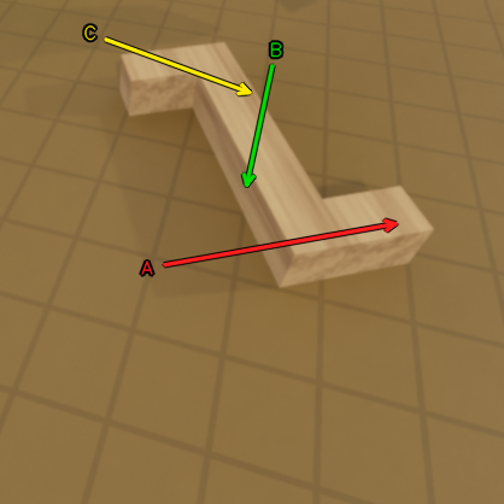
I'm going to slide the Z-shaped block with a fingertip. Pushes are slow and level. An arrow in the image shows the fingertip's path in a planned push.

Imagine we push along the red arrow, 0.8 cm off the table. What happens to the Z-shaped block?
It slides, and turns counterclockwise by about 40° (seen from above).
